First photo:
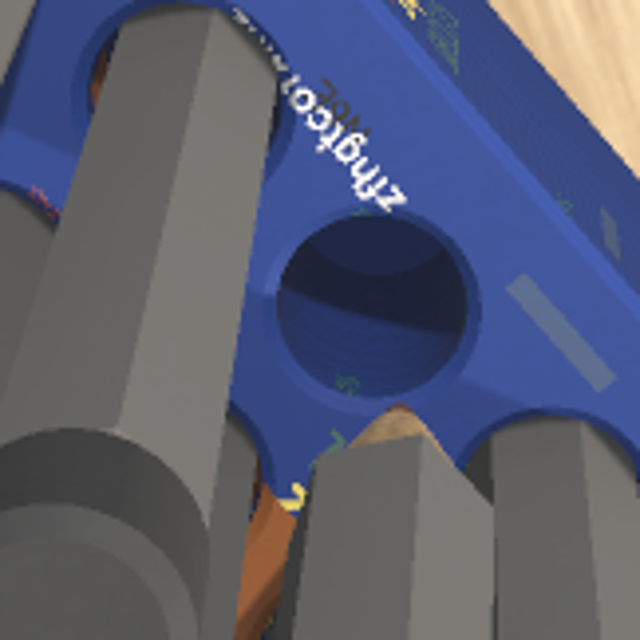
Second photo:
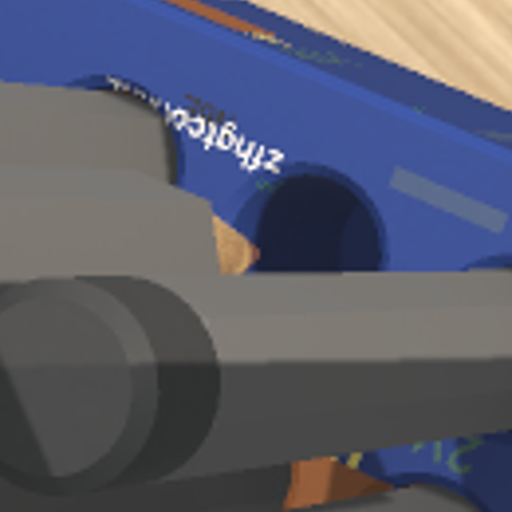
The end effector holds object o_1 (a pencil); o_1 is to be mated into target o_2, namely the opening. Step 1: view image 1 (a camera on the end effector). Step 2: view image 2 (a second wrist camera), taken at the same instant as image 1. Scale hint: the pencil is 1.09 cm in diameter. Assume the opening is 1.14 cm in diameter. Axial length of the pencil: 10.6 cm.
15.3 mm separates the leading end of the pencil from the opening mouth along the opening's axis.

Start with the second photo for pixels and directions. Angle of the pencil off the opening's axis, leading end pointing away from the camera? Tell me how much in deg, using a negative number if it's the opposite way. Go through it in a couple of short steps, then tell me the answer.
If it were straight, the pencil would be seen about 20° from end-on
It's seen about 21° from end-on
Its back end leans 21 - 20 = 1° away from the camera, so its leading end points toward the camera
Final answer: -1
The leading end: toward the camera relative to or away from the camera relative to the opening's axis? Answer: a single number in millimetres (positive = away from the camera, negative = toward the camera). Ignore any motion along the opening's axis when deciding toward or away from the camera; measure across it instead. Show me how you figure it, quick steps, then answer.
The second photo: leading end at (252,254), opening at (299,254)
The first photo: leading end at (400,411), opening at (371,311)
Let g be the gap along the axis, d the offset away from the second photo's camera, and s the offset downward in the second photo
s ≈ 0.0 mm
In the second photo it looks 3.1 mm out along the axis: 0.33 g + 0.94 d = 3.1
In the first photo it looks 5.4 mm out along the axis: 0.31 g - 0.36 d + 0.88 s = 5.4
Solving: g = 15.1 mm, d = -2.0 mm
Final answer: -2.0
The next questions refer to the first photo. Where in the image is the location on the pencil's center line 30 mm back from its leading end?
(383,615)
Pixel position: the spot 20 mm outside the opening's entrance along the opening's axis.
(365,425)
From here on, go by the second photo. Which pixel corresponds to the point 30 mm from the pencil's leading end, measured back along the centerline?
(69,257)
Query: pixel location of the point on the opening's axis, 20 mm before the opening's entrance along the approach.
(197,254)
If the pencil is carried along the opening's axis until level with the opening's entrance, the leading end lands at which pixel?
(327,254)
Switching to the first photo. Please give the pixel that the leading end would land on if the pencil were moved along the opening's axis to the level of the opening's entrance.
(403,325)
